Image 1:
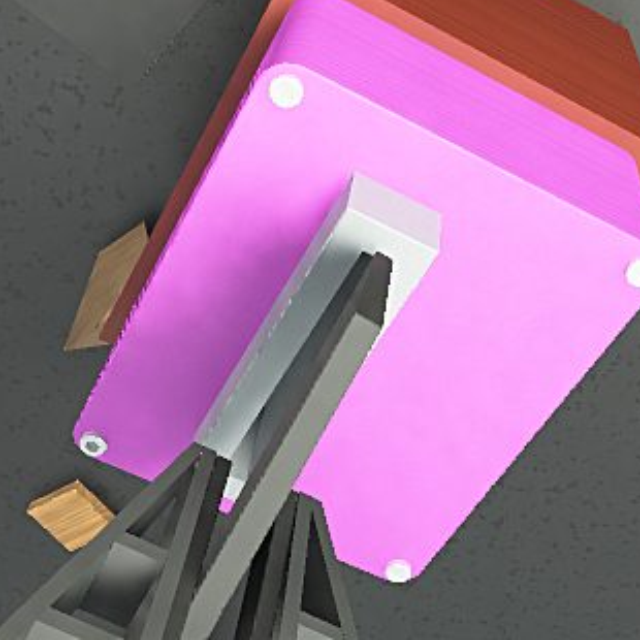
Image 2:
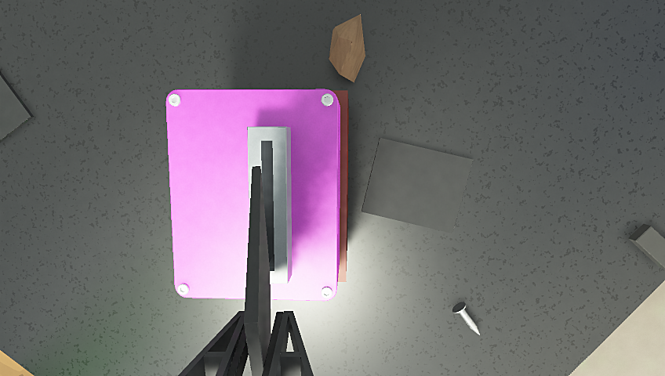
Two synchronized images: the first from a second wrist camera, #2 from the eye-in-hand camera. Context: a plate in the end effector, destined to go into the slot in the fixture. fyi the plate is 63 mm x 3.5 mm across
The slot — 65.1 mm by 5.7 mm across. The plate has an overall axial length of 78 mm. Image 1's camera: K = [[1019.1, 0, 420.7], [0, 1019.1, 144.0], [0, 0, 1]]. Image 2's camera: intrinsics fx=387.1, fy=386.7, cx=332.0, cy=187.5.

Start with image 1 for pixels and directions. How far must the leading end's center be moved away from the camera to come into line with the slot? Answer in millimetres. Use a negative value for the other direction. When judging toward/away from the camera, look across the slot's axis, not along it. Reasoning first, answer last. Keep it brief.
Image 1: leading end at [300, 404], slot at [299, 374]
Image 2: leading end at [262, 225], slot at [267, 207]
Let g be the gap along the axis, d the offset away from image 1's camera, and s the offset to the right in image 1
s ≈ 1.4 mm
In image 1 it looks 5.2 mm out along the axis: 0.66 g + 0.75 d = 5.2
In image 2 it looks 4.8 mm across the axis (down is positive): -0.92 d - 0.39 s = 4.8
Solving: g = 14.5 mm, d = -5.8 mm
Final answer: 5.8

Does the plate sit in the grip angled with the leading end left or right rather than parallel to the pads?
Right

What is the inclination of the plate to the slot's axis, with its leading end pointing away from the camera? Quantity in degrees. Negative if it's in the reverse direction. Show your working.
If it were straight, the plate would be seen about 43° from end-on
It's seen about 15° from end-on
Its rear end leans 43 - 15 = 28° closer to the camera, so its leading end points farther from the camera
Final answer: 28
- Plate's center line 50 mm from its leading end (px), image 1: [261, 493]
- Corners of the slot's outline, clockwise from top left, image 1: [362, 250], [389, 263], [245, 482], [221, 472]
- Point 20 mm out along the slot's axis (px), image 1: [283, 448]
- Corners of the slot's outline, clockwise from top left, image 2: [260, 140], [272, 140], [274, 270], [263, 270]
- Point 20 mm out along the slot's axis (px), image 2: [258, 214]
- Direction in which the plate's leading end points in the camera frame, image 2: [-0.14, -0.55, 0.82]
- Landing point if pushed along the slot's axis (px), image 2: [268, 218]
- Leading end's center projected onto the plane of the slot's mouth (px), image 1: [311, 354]

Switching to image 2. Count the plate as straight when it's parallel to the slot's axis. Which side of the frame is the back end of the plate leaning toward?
Right

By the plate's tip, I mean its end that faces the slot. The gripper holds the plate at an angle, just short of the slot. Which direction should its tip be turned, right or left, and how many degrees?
Right, 11 degrees

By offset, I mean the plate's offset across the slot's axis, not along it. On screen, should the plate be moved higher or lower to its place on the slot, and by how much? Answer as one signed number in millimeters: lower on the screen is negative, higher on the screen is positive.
+5.9 mm

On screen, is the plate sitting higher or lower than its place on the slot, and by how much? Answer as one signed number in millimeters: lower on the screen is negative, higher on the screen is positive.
-5.9 mm
